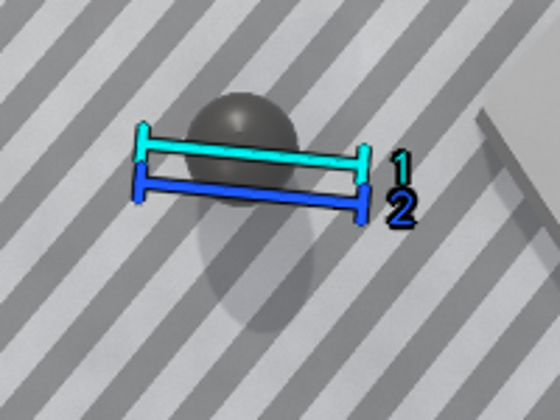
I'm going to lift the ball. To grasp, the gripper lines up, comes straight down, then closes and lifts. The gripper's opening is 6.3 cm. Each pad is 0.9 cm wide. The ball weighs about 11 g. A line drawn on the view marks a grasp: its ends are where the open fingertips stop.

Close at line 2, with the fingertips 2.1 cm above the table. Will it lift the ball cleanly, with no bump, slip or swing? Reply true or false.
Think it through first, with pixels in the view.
Open fingertips: (139, 182) and (362, 204)
Way in: clear.
The fingers overlap it by 0.9 cm from their tips.
They meet a corner or a slope.
That's too steep for friction to hold.
Answer: false
